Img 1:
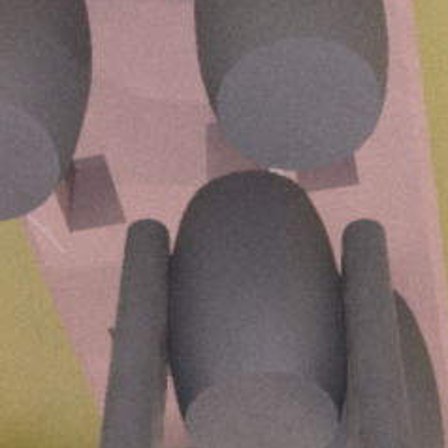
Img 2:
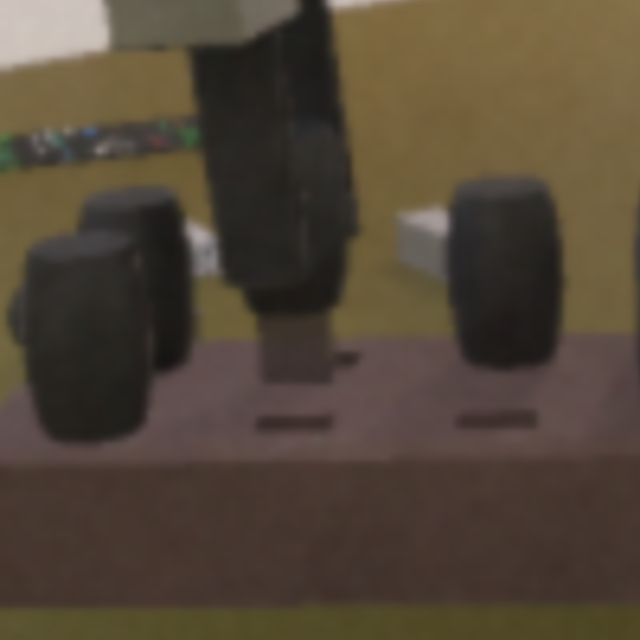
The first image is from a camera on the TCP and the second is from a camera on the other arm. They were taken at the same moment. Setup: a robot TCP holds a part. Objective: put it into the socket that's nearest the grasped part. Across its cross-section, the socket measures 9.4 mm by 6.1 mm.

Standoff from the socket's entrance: 0 mm
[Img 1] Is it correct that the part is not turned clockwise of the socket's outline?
Yes
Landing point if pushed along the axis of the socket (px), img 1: x=246, y=149
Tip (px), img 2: x=299, y=376
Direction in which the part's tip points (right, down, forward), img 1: [-0.04, -0.63, 0.77]
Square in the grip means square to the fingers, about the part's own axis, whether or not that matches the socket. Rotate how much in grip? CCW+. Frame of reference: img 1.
-14°
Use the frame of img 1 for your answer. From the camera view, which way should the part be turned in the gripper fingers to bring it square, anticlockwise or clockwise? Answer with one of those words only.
clockwise
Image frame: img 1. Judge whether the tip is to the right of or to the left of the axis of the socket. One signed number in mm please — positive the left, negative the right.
7
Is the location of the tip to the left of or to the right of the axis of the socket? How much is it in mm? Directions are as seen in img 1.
7 mm left
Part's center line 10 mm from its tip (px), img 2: x=294, y=301
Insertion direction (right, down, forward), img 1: [-0.04, -0.63, 0.77]
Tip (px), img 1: x=246, y=150
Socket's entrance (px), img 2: x=324, y=359
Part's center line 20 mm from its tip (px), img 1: x=255, y=302
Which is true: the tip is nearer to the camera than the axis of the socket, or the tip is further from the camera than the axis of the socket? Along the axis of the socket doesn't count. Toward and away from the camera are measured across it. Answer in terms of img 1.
Nearer
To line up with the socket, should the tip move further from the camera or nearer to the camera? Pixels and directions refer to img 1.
Further
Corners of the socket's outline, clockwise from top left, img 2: x=293, y=352, x=363, y=351, x=357, y=366, x=285, y=367
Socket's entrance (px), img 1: x=322, y=154
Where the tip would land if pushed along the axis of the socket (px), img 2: x=299, y=377
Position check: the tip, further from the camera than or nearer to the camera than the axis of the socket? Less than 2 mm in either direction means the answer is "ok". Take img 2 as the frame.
Nearer
